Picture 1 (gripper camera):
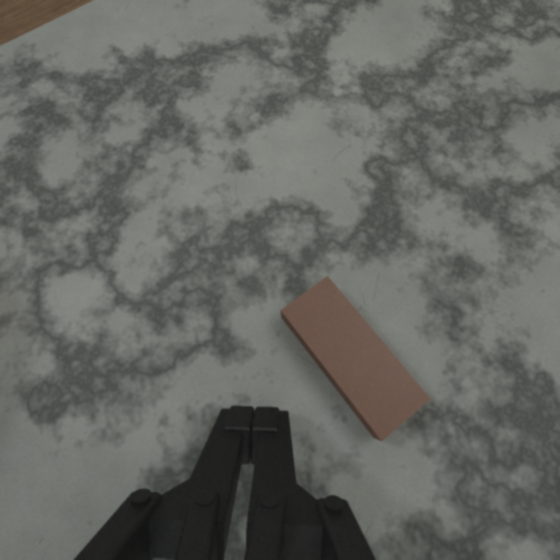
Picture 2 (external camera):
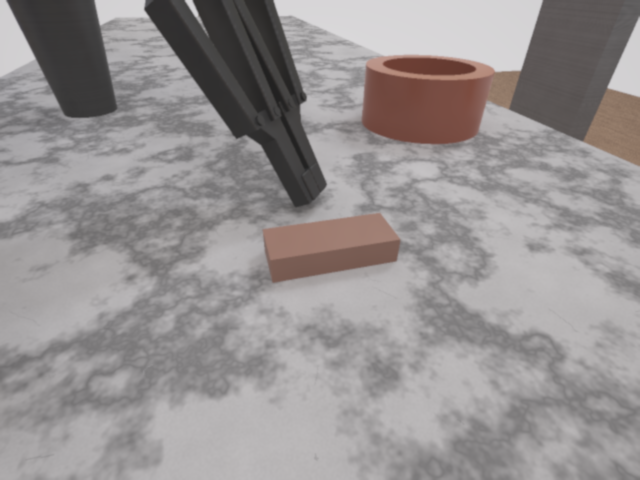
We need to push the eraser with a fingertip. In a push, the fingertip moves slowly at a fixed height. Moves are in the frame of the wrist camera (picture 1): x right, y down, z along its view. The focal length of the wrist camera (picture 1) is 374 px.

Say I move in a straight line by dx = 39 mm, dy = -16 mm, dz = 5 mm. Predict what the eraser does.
It slides, and turns counterclockwise by about 35° (seen from above).

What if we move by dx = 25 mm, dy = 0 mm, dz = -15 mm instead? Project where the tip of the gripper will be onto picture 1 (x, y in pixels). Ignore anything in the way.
(329, 440)

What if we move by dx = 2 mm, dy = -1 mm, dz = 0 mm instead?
(260, 418)

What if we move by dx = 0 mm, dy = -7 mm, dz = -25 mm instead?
(248, 432)

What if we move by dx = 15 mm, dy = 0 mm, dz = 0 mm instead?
(295, 422)
